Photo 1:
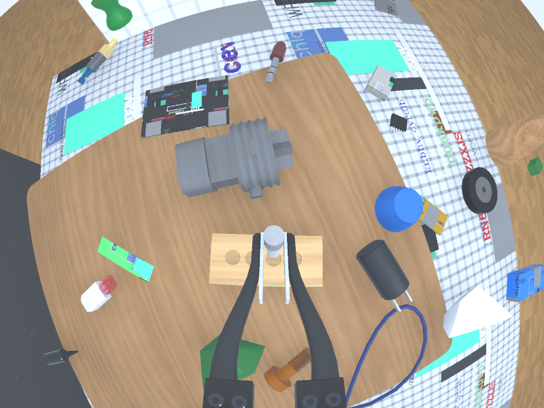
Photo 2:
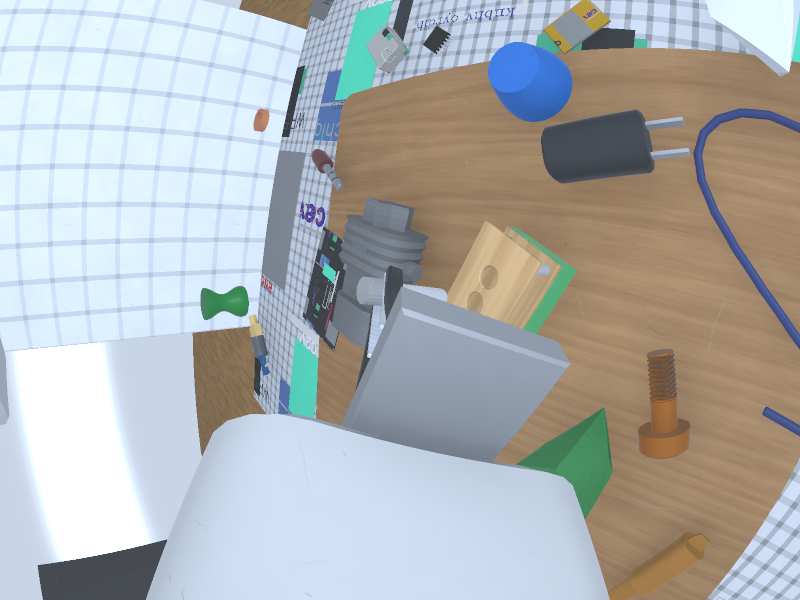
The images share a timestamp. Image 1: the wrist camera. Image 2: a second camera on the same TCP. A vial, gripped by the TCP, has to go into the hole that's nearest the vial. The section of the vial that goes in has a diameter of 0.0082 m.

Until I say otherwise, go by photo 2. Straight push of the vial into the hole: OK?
Not yet. Swing the vial's tail end 3.1° down in the image and 4.6° toward the camera, pivoting on its tip. Move the vial 2 mm down in the image and 2 mm toward the camera. Then push it straight in.
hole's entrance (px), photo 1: (273, 258)
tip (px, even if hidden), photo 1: (273, 251)
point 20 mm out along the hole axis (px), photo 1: (273, 256)
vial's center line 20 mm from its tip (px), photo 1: (273, 244)
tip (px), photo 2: (441, 298)
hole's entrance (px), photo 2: (473, 303)
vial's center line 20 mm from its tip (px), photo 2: (401, 294)
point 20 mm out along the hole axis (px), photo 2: (441, 302)
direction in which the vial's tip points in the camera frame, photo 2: [0.84, 0.08, 0.54]
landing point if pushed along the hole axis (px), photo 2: (469, 299)
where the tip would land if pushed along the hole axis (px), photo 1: (273, 254)
